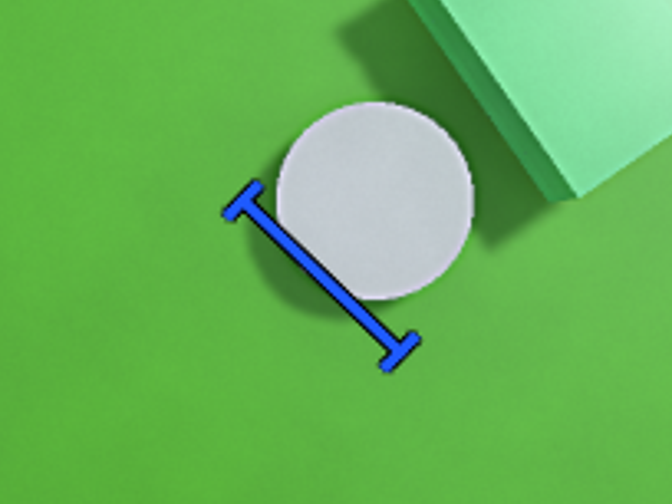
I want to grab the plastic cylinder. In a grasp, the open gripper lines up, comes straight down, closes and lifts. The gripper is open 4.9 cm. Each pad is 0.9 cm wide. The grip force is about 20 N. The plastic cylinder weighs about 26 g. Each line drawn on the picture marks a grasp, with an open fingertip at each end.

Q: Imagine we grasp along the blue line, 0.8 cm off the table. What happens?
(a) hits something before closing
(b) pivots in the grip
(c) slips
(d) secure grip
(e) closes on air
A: c
